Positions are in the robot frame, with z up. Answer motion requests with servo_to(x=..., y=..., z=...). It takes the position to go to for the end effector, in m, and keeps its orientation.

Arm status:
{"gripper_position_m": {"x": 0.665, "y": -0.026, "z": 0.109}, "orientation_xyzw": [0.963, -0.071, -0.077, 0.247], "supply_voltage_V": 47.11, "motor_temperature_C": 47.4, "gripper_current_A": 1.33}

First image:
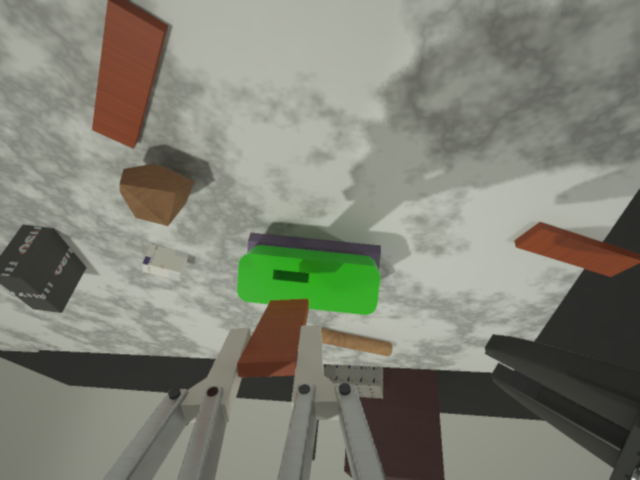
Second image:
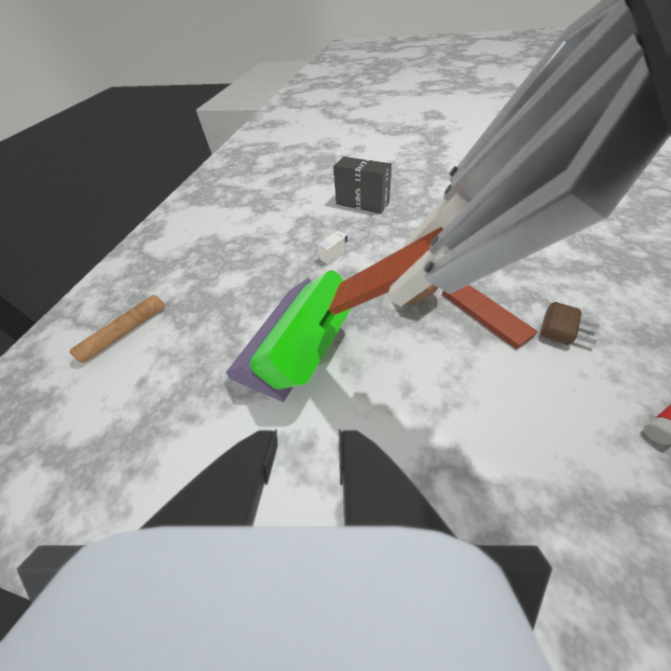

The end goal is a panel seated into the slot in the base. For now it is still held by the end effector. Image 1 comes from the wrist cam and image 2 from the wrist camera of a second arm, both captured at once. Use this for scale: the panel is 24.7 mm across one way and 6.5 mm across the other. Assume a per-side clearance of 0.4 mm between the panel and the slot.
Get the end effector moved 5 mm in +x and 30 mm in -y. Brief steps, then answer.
Now at {"x": 0.665, "y": -0.026, "z": 0.109}
Move by {"x": 0.005, "y": -0.030, "z": 0.000}
x: 0.665 + 0.005 = 0.670
y: -0.026 - 0.030 = -0.056
z: 0.109 + 0.000 = 0.109
Answer: servo_to(x=0.670, y=-0.056, z=0.109)

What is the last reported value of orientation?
[0.963, -0.071, -0.077, 0.247]
